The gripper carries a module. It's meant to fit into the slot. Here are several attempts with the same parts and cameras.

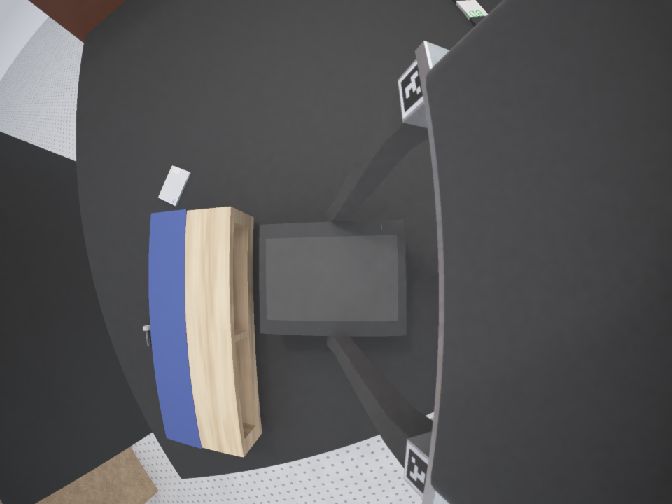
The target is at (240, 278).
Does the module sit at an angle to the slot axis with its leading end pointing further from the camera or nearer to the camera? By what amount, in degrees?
0 degrees
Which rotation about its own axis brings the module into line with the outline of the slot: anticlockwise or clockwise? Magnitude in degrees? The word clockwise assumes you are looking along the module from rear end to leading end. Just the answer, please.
0 degrees
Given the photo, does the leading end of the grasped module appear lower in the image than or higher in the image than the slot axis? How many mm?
0.0 mm
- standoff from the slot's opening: 16.7 mm

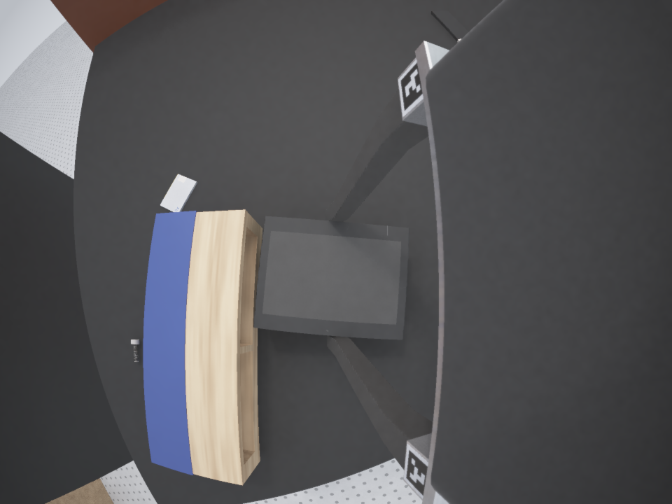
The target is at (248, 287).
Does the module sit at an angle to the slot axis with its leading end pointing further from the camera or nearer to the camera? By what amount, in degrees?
nearer, 4 degrees
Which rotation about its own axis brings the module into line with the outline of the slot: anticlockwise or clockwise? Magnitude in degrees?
clockwise, 4 degrees
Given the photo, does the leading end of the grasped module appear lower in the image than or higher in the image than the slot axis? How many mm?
higher, 9.7 mm
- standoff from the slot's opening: 7.8 mm

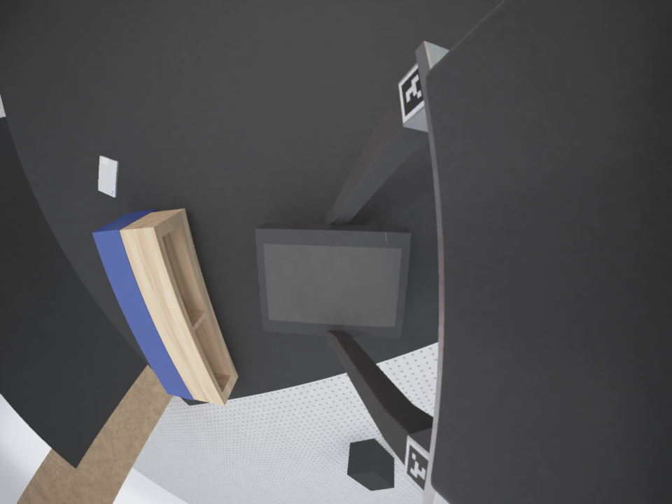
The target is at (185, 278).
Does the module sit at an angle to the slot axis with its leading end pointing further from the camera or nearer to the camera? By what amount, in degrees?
nearer, 2 degrees
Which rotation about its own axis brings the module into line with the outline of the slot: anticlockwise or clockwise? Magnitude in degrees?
anticlockwise, 9 degrees
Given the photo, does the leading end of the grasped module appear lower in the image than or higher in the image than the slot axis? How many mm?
higher, 0.7 mm
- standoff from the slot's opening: 62.0 mm

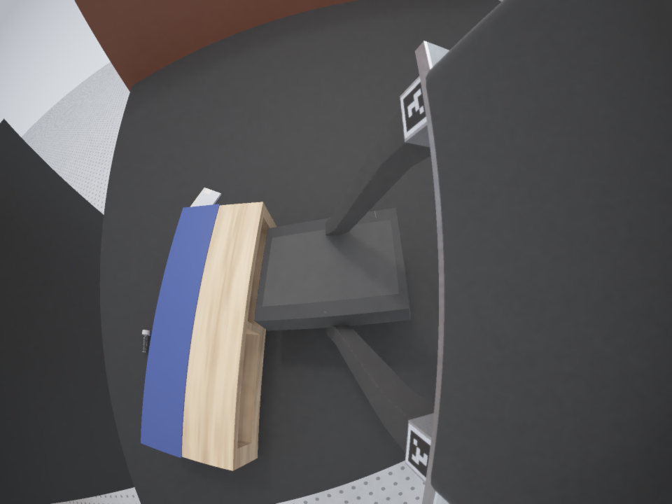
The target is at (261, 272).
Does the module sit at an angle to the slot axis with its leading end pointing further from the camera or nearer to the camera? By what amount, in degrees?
further, 6 degrees
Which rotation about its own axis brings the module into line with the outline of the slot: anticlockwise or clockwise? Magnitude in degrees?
anticlockwise, 7 degrees
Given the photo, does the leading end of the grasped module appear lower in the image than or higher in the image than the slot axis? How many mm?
lower, 3.5 mm
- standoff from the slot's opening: 4.2 mm

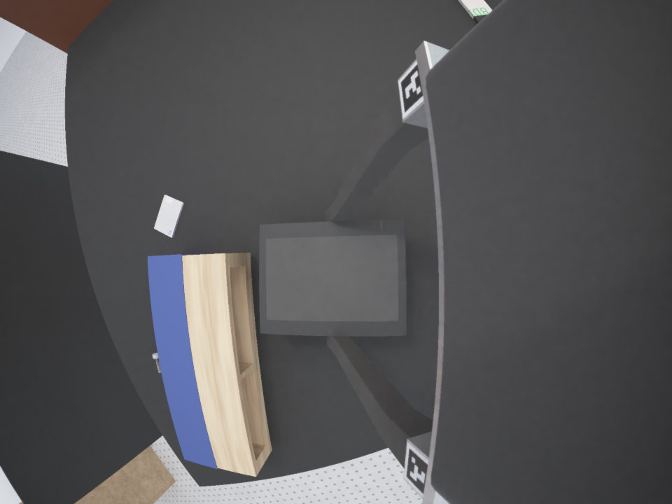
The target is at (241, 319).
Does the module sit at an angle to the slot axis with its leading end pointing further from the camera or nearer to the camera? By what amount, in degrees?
nearer, 2 degrees
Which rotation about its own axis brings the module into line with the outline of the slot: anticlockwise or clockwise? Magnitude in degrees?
anticlockwise, 5 degrees
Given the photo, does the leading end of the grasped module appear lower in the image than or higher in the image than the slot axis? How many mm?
higher, 27.2 mm
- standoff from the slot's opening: 19.1 mm

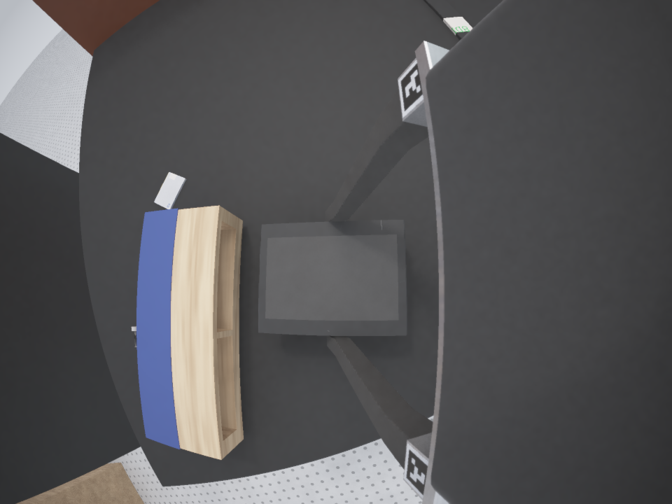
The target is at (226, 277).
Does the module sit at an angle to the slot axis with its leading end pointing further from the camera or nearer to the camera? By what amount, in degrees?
0 degrees
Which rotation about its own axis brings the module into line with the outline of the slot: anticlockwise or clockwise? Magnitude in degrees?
0 degrees
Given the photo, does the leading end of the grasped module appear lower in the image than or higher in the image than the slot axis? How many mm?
lower, 0.9 mm
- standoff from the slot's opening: 27.5 mm

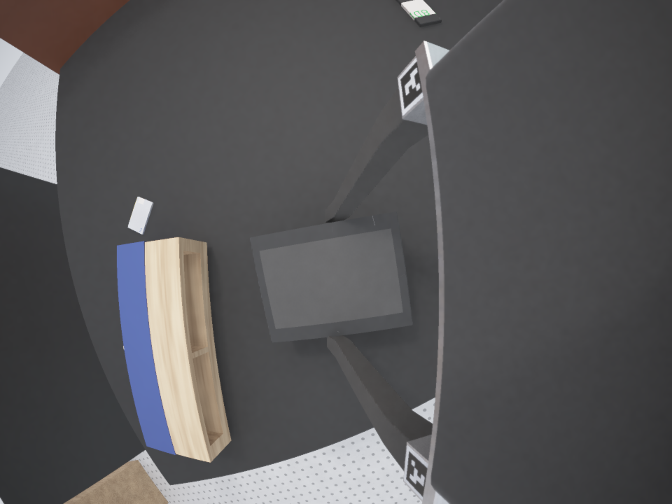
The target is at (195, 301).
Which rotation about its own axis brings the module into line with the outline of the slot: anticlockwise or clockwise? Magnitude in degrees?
clockwise, 10 degrees
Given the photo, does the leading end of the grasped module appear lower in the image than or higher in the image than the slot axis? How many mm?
higher, 6.6 mm
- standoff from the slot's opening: 58.2 mm

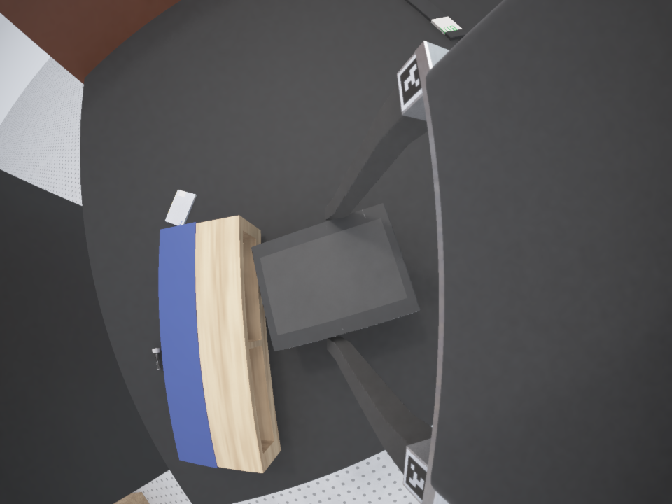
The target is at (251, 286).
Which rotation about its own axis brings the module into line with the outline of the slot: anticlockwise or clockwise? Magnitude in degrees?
anticlockwise, 3 degrees
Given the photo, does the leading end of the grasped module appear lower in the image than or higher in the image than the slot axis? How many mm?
lower, 8.9 mm
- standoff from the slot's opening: 11.3 mm
